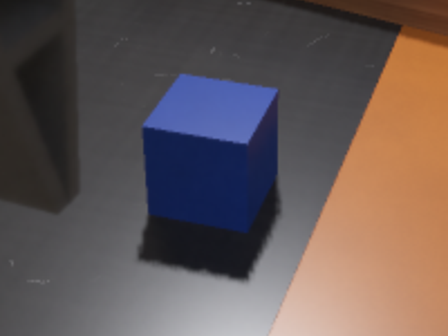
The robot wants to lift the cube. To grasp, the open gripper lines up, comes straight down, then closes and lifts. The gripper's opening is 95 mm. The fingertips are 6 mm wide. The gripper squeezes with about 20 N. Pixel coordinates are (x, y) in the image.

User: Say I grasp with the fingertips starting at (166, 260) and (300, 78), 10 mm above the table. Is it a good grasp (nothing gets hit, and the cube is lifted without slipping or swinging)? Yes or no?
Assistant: Yes
